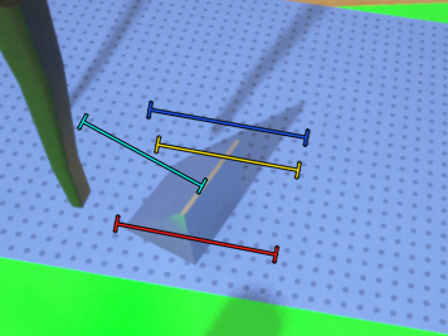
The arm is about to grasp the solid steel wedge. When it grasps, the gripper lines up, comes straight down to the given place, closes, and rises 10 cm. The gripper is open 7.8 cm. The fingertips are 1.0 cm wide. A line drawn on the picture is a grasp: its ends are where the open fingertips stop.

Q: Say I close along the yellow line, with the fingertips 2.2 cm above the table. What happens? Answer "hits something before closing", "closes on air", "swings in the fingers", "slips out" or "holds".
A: slips out
